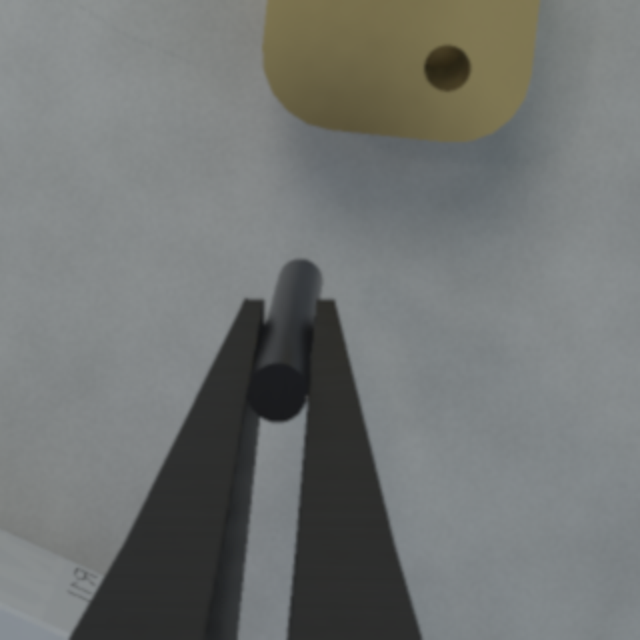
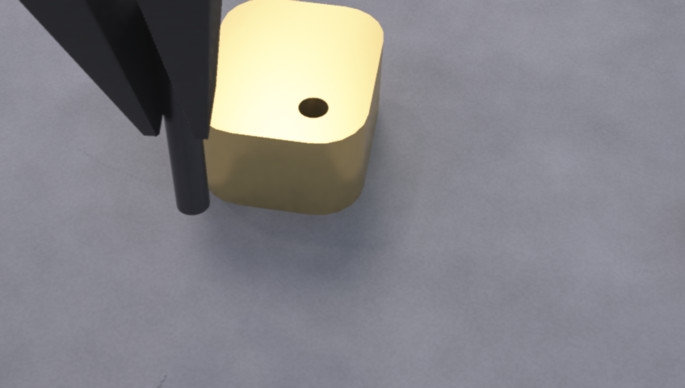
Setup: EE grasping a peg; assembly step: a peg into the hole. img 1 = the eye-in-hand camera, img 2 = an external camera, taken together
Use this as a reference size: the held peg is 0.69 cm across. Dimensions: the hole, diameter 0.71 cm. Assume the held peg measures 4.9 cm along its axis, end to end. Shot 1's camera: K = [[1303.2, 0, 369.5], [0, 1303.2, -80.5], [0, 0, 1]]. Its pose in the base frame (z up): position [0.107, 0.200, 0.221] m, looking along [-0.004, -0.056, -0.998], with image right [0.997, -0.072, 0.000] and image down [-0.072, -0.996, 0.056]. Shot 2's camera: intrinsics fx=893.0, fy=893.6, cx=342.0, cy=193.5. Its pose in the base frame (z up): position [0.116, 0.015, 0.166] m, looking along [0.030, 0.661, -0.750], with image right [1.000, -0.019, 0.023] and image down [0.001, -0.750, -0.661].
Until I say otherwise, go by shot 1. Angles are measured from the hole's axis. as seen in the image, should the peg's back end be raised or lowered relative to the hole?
it should be lowered.

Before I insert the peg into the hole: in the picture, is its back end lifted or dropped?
Lifted

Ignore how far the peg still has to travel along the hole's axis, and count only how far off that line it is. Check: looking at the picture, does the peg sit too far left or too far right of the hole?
Too far left

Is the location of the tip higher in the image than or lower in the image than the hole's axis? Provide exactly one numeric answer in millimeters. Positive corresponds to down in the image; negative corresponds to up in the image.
32.2

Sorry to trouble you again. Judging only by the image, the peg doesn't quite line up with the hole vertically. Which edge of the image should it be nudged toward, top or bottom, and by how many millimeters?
Top, 32.2 mm

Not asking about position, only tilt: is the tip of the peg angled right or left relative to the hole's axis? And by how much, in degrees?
0°

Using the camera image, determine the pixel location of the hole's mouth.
(447, 68)

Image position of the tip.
(300, 281)

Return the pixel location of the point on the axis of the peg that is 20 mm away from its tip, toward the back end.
(292, 319)

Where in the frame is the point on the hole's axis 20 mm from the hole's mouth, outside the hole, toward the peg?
(456, 93)

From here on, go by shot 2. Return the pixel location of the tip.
(193, 203)

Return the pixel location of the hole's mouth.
(313, 107)

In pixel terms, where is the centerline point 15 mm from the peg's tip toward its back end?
(186, 148)

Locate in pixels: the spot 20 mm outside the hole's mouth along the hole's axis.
(313, 38)

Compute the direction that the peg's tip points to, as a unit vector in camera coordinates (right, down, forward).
[-0.03, 0.71, 0.70]

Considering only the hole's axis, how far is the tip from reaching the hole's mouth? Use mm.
1.7 mm

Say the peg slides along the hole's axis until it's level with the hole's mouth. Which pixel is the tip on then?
(194, 208)

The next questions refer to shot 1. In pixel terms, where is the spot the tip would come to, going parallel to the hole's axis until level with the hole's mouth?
(300, 277)

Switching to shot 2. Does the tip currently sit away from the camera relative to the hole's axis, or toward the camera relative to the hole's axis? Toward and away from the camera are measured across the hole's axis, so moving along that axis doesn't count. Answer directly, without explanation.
Toward

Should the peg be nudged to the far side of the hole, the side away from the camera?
Yes
